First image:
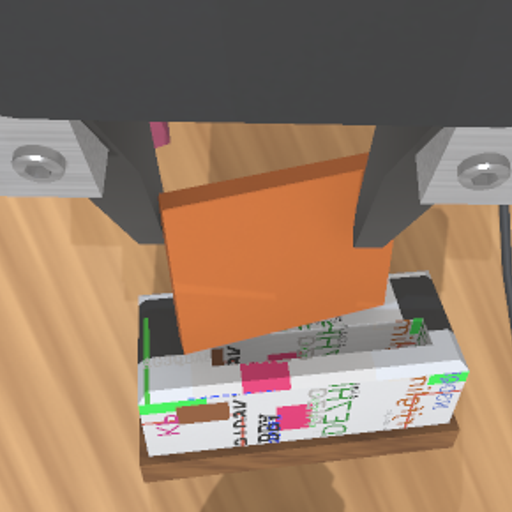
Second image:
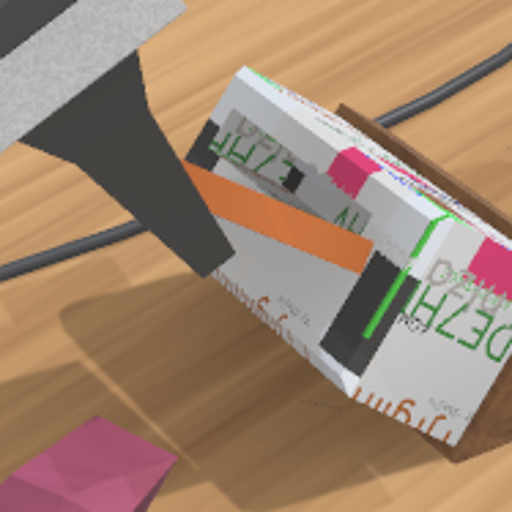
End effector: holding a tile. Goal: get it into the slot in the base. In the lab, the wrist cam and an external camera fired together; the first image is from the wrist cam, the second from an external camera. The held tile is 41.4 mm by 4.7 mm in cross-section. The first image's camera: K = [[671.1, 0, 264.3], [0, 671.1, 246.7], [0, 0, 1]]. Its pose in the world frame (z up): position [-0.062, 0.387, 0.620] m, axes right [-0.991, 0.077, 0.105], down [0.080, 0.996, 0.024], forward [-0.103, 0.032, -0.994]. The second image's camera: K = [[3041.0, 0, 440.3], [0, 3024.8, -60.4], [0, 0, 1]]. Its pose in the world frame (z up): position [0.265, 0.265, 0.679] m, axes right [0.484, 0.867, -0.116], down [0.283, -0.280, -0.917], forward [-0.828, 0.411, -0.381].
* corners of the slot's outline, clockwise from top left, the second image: (232, 107), (372, 214), (346, 257), (208, 147)
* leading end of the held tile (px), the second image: (284, 224)
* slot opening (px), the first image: (321, 341)
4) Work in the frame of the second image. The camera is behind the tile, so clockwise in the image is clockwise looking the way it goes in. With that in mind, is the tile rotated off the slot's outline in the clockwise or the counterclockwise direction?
It's rotated off in the counterclockwise direction.
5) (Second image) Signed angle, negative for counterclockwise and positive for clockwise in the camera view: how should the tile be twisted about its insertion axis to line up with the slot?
10°
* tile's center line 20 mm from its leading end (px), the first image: (283, 246)
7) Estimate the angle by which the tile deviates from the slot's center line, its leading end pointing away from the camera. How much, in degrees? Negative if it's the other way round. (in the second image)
1
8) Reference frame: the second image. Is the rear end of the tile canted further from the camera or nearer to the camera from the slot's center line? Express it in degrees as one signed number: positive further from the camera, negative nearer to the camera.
-1
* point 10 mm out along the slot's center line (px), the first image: (325, 309)
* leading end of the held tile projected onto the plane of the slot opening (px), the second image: (290, 227)
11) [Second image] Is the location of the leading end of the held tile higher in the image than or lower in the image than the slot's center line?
lower
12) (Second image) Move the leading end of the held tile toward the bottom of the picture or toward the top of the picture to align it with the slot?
up
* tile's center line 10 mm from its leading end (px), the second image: (228, 201)
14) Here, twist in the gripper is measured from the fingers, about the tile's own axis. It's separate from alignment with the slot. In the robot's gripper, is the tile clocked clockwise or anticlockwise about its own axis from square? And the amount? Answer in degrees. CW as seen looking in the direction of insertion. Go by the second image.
anticlockwise, 18°
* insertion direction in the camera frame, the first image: [-0.02, 0.71, 0.71]
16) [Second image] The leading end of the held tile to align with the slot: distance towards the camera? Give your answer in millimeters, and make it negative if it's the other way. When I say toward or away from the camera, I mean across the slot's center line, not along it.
-6
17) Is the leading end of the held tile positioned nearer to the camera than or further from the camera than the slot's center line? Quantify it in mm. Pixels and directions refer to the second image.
nearer, 6 mm
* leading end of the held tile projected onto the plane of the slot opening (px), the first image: (283, 324)
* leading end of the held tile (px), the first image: (283, 321)
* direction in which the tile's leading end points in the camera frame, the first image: [0.02, 0.74, 0.67]
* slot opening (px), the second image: (287, 179)
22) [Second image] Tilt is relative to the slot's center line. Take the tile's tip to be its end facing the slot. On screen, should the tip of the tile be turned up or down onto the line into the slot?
down
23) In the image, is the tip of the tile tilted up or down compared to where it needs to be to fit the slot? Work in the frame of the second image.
up
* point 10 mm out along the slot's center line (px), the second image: (233, 151)
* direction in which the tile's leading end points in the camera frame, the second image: [0.72, 0.37, 0.58]
